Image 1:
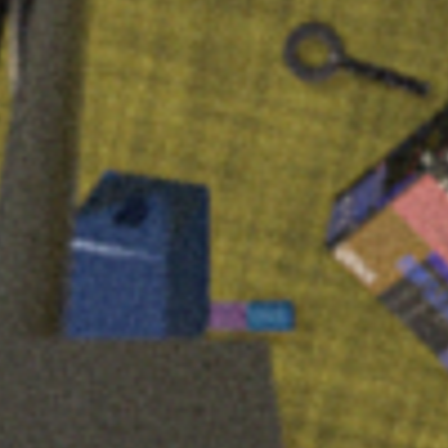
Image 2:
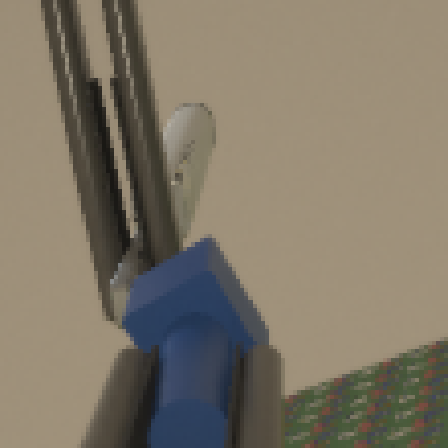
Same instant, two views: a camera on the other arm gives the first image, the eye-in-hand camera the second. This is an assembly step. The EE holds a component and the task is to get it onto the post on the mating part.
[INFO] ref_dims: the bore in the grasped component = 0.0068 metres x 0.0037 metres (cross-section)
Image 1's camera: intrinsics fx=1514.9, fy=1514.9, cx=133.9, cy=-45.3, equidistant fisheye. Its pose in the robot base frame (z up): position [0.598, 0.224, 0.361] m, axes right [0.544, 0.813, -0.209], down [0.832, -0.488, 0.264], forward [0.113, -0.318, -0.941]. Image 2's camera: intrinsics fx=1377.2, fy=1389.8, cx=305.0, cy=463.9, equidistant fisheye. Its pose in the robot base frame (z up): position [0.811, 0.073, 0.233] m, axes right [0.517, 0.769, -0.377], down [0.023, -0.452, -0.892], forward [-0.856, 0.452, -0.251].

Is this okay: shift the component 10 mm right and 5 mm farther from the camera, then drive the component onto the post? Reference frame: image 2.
Not yet. That move goes the wrong way. Turn the component 20° clockwise, as seen from its back end. Shift the component 10 mm left and 5 mm farther from the camera. Then slide it straight on.

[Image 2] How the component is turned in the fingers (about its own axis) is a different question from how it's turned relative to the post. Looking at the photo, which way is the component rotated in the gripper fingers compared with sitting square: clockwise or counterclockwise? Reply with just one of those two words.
counterclockwise

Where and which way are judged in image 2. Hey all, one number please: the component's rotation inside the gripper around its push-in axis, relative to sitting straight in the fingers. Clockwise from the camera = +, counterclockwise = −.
-28°
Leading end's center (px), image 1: [134, 211]
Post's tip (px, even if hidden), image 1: [30, 175]
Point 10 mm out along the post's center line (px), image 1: [33, 251]
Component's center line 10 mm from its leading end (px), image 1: [137, 284]
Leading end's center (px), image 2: [200, 307]
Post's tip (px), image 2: [123, 308]
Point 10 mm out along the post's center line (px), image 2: [115, 328]
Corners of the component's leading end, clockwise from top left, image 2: [129, 281], [211, 233], [270, 332], [190, 378]
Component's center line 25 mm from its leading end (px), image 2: [196, 362]
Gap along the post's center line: 5 mm
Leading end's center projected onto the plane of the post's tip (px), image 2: [202, 297]
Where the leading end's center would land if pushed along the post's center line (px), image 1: [134, 173]
